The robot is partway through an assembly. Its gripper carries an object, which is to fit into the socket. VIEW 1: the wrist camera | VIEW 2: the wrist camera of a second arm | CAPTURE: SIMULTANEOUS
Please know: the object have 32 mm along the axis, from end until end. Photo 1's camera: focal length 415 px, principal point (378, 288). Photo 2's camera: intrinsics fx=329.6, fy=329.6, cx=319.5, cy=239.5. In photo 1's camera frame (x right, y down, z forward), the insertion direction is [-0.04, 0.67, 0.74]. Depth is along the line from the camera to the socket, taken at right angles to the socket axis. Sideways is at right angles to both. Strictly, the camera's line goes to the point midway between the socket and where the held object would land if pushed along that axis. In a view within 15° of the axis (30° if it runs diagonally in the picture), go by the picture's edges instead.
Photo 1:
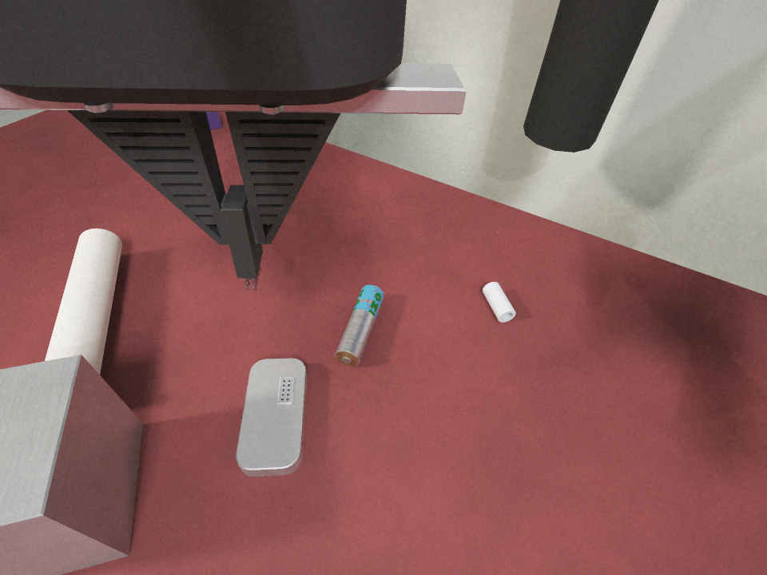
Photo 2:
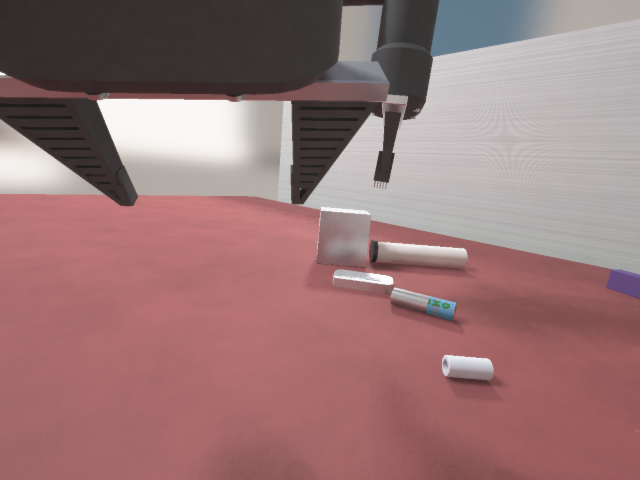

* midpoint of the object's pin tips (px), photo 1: (253, 279)
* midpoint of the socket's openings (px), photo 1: (285, 389)
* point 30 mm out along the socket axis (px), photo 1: (277, 356)
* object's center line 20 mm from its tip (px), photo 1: (243, 231)
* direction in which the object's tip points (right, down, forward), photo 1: [-0.05, 0.73, 0.68]
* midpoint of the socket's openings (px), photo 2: (372, 278)
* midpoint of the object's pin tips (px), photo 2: (379, 188)
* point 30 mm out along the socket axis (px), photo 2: (376, 247)
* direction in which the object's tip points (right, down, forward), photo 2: [-0.16, 0.96, 0.23]
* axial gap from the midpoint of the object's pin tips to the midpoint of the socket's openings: 0.084 m
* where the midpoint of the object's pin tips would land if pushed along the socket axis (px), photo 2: (368, 277)
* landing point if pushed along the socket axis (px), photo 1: (285, 396)
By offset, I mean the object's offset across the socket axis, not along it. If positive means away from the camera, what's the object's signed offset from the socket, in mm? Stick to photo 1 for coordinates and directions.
-4 mm
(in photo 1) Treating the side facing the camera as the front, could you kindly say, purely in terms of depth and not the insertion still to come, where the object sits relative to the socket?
In front of it
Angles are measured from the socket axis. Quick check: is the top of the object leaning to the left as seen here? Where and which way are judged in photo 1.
No.
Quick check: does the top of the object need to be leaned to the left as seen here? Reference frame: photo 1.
Yes.
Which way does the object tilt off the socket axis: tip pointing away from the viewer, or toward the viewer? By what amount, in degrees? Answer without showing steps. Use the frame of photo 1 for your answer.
toward, 4.2°
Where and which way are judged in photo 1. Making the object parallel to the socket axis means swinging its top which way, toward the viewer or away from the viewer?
toward
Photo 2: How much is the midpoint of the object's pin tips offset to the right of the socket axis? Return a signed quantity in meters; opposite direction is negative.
-0.004
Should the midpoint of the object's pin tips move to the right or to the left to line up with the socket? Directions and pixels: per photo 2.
right
